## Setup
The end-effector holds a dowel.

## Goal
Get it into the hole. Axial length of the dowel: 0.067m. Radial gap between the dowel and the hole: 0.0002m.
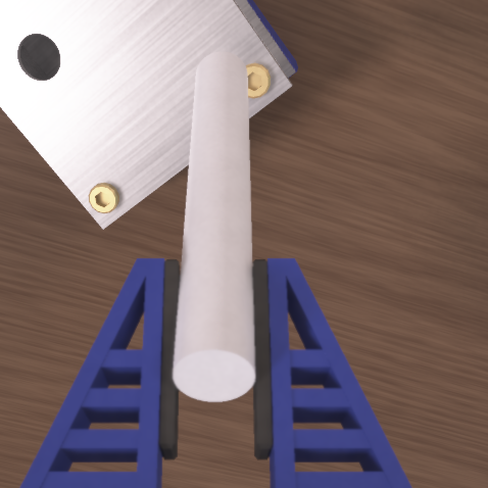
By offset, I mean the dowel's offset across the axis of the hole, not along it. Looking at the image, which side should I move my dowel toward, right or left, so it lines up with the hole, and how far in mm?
Left, 41.4 mm
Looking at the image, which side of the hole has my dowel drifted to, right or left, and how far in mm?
Right, 41.4 mm
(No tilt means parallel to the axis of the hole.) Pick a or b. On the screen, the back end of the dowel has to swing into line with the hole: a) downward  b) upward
b
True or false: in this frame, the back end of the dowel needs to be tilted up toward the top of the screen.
True
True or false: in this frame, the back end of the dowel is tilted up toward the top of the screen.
False
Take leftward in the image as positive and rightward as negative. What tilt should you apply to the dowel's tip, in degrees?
-6°
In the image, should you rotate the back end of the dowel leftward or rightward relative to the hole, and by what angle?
Leftward, 6°
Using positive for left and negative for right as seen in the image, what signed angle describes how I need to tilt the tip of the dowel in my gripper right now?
-6°
